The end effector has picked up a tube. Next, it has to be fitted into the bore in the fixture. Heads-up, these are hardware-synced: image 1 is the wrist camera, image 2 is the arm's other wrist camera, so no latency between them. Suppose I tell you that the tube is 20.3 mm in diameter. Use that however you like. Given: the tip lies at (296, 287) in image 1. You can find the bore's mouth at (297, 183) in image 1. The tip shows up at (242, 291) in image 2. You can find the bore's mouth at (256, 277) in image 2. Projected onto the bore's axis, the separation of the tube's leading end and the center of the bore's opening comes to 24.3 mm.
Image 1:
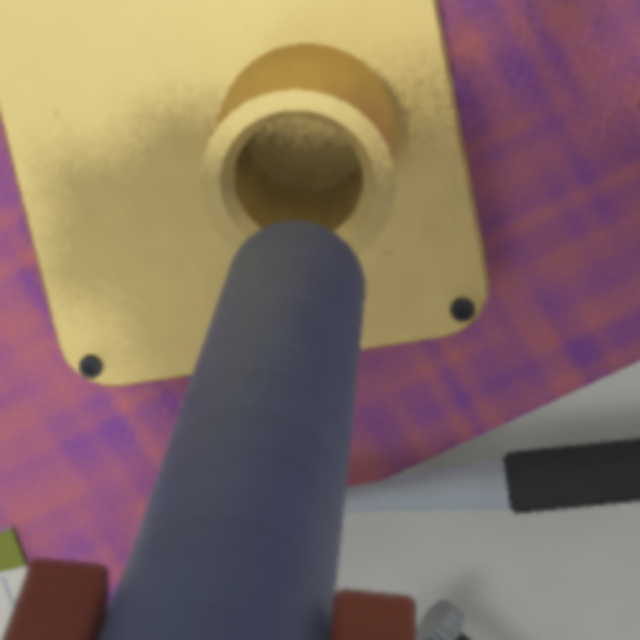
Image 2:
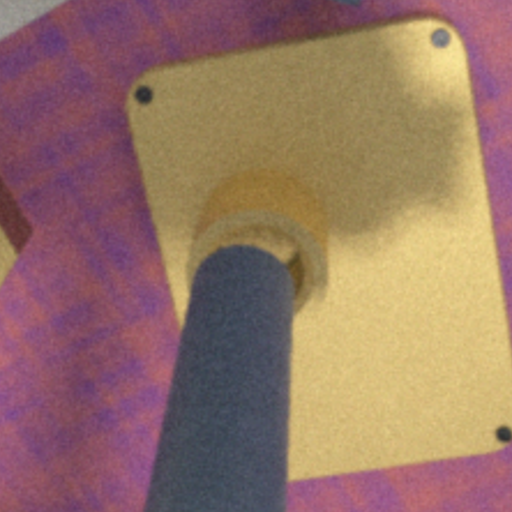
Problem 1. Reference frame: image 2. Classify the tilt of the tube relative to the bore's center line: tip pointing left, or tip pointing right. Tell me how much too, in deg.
1 deg left

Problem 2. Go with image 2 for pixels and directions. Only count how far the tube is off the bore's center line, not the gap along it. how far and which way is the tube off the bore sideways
2.4 mm left

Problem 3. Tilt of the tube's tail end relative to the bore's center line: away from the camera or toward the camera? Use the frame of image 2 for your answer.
away

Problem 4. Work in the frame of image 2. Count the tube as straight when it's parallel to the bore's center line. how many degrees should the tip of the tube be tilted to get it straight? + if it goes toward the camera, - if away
-3°

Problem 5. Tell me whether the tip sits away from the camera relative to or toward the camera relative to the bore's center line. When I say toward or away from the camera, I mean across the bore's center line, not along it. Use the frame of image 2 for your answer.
toward

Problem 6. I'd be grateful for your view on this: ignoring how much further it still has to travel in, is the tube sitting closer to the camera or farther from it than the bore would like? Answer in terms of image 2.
closer

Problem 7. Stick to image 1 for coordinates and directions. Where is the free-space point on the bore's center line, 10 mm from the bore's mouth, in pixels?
(293, 205)

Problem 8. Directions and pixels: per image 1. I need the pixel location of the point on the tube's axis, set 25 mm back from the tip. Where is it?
(281, 353)

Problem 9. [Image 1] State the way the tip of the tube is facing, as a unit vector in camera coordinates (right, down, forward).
[0.10, -0.21, 0.97]

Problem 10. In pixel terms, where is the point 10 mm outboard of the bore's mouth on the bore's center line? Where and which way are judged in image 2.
(254, 295)

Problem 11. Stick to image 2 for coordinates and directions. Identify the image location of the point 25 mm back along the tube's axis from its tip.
(234, 355)

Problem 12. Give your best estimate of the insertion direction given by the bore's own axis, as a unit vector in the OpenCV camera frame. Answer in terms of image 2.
[0.07, -0.32, 0.94]

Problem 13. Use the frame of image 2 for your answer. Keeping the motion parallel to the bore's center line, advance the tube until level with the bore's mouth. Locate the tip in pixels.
(250, 246)

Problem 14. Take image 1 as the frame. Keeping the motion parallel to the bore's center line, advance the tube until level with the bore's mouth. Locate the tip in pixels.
(306, 226)

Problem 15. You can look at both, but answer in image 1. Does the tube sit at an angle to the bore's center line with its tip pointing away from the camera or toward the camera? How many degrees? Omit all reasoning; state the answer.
3 deg away
